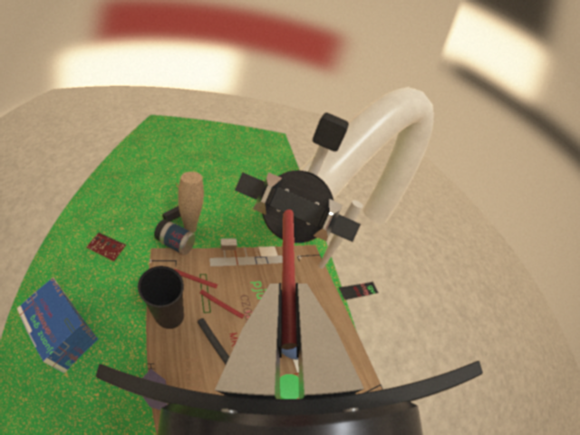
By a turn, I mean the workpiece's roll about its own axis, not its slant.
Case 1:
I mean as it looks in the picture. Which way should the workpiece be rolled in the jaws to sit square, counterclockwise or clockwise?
counterclockwise
